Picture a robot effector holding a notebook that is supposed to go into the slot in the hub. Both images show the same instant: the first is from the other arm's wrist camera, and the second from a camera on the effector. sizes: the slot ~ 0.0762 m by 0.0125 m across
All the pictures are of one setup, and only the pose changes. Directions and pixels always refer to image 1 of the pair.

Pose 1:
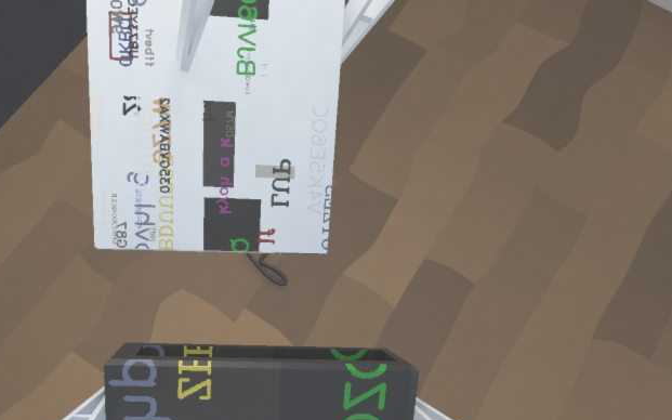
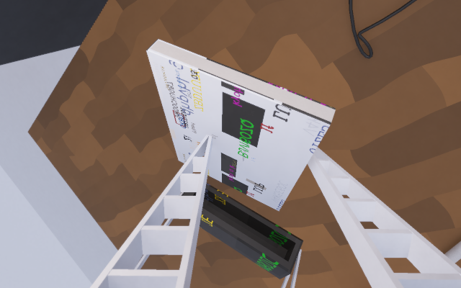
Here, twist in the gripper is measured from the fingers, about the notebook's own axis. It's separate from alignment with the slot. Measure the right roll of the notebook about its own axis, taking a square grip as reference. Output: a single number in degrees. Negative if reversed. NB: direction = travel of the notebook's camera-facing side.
-26
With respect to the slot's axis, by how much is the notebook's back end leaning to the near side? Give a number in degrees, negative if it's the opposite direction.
0
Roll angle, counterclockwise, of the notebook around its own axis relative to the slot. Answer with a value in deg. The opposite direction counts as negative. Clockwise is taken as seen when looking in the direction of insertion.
4
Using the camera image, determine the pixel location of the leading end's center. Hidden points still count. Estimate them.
[212, 251]

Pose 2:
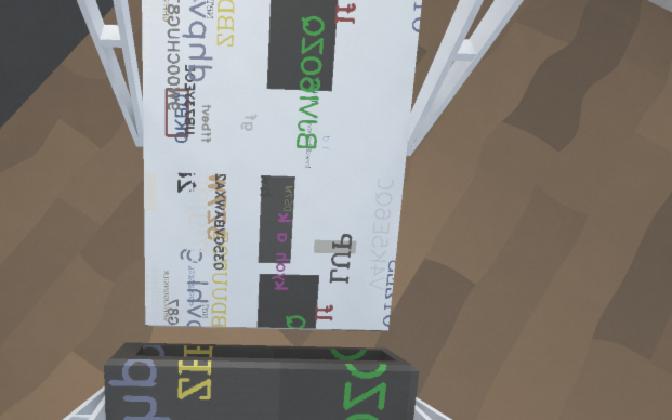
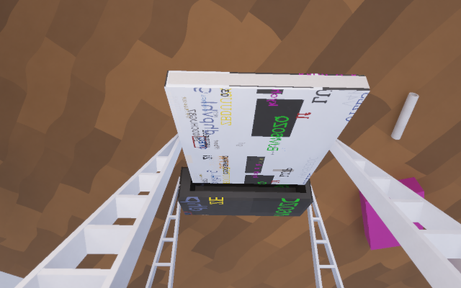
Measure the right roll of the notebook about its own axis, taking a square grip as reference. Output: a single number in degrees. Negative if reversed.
0
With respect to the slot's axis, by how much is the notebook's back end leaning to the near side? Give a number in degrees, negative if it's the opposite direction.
0
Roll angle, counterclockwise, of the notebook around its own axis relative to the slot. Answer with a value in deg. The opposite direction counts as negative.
0
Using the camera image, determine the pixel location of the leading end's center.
[266, 326]

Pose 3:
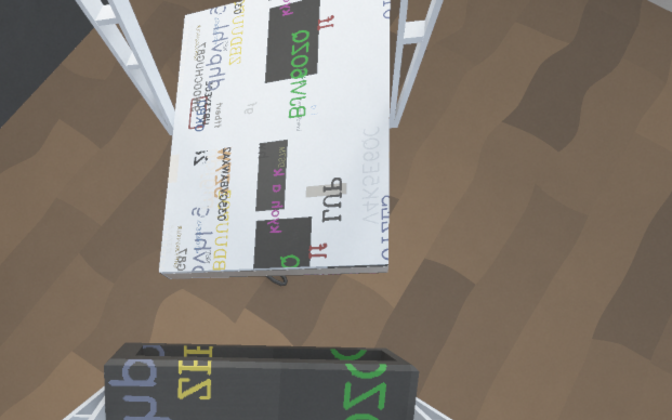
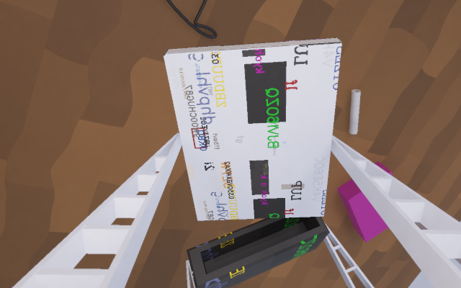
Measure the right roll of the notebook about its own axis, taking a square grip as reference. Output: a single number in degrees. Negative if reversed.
-1
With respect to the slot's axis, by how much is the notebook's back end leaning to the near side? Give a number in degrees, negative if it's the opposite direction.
-21
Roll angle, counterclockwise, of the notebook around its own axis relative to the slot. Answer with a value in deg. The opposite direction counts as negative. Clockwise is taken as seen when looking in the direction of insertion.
-21
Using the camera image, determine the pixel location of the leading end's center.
[266, 273]

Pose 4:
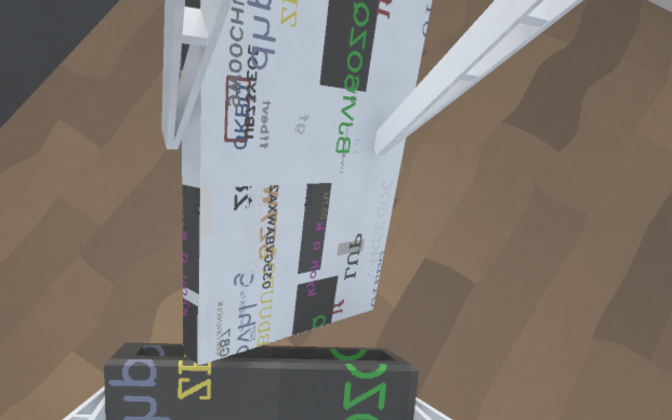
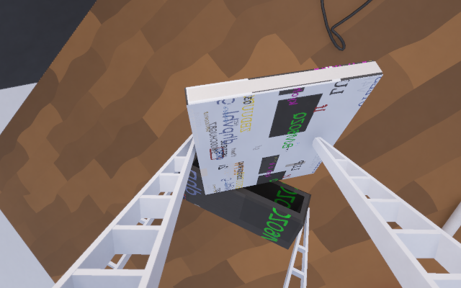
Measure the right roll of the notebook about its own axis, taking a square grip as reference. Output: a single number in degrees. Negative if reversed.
12
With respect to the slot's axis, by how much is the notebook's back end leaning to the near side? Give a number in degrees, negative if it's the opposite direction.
13
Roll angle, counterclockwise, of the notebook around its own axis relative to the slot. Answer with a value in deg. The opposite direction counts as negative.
36
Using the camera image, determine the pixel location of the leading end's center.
[290, 329]
